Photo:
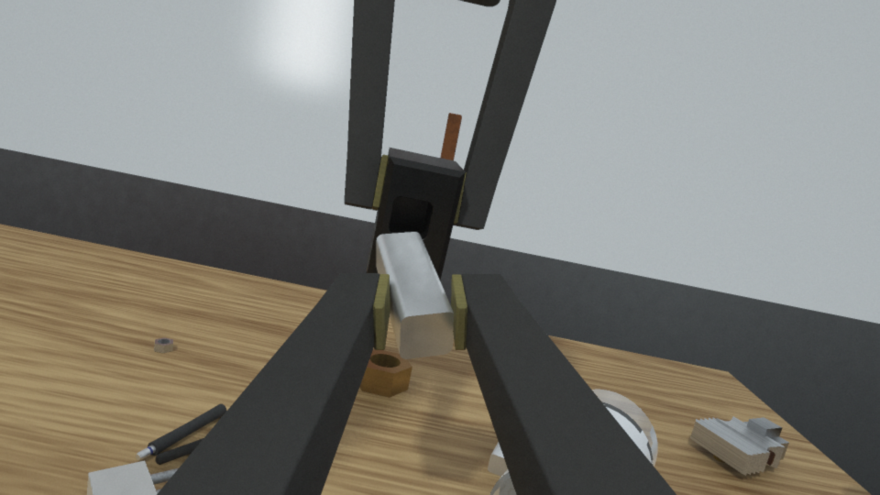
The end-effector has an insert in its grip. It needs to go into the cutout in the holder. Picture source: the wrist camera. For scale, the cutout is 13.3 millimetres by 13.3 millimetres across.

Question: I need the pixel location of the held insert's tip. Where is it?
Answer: (398, 252)
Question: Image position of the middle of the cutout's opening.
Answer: (410, 218)
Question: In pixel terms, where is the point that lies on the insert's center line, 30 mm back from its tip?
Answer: (420, 317)
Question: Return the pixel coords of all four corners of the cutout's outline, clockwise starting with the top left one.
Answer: (395, 195), (434, 203), (426, 240), (387, 233)
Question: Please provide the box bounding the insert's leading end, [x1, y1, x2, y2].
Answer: [376, 231, 420, 272]
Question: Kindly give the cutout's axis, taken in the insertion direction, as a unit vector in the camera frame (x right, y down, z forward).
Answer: [-0.09, -0.29, 0.95]
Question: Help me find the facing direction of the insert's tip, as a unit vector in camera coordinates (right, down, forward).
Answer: [-0.24, -0.51, 0.82]
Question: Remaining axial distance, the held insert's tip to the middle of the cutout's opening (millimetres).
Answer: Unclear when looking along the axis: probably 22 to 41 mm. A side view would help.
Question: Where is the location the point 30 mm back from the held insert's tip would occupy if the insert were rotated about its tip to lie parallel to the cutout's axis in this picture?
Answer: (400, 290)
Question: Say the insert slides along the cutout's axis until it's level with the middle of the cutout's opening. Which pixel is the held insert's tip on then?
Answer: (396, 226)
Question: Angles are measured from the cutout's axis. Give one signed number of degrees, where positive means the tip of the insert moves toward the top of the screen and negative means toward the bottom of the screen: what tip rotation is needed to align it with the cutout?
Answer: -14
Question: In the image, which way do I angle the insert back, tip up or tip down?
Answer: Tip down
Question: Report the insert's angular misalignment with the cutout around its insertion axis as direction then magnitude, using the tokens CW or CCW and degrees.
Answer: CCW 12
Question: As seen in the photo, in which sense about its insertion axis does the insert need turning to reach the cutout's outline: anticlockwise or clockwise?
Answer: clockwise
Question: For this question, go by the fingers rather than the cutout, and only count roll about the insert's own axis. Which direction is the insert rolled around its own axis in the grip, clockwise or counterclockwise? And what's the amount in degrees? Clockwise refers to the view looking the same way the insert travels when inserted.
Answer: Clockwise, 2°
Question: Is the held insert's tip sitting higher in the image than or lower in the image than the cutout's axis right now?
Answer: Lower
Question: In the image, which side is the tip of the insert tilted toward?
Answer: Left
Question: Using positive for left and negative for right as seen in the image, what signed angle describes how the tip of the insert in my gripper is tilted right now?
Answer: 9°
